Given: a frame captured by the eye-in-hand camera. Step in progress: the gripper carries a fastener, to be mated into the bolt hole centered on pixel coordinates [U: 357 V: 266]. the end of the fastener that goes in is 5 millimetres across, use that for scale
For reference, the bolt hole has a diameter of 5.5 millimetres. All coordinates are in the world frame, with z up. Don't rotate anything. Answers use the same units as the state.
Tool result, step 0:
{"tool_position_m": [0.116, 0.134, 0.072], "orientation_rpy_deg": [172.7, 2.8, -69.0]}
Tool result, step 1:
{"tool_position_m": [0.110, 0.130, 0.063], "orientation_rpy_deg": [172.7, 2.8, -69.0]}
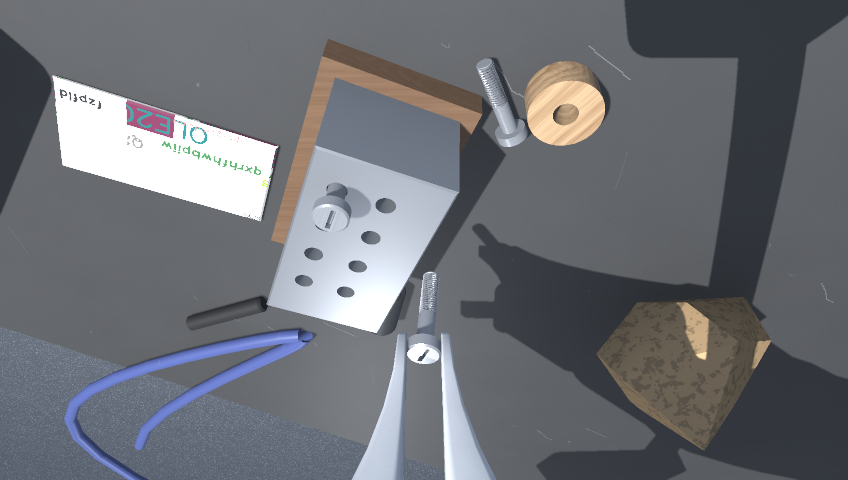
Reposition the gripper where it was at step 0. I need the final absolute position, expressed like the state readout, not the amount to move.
[0.116, 0.134, 0.072]
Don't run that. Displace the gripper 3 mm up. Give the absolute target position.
[0.110, 0.130, 0.066]
